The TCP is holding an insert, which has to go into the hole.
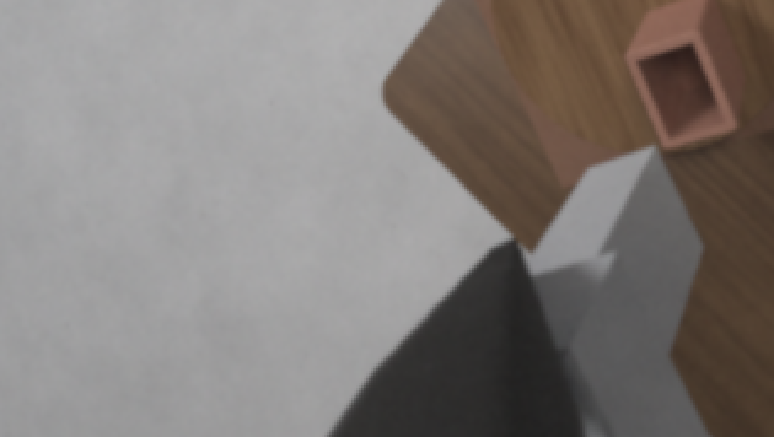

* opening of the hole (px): [680, 92]
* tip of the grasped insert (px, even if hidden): [646, 205]
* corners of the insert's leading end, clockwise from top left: [595, 169], [653, 149], [698, 242], [639, 258]
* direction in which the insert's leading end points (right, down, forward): [0.34, -0.32, 0.88]
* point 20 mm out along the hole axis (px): [673, 115]
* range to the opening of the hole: 31.7 cm
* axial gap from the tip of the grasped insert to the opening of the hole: 0.0787 m
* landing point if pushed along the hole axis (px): [681, 92]
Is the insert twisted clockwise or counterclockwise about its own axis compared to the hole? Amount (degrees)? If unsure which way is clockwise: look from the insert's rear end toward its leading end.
3.4 degrees counterclockwise
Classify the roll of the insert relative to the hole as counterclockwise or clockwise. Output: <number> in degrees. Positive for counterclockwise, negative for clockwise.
+3.4
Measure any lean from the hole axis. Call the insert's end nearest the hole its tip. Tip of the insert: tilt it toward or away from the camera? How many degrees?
Toward, 1.6°
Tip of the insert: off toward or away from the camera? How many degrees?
Away, 1.6°
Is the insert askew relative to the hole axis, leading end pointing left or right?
right
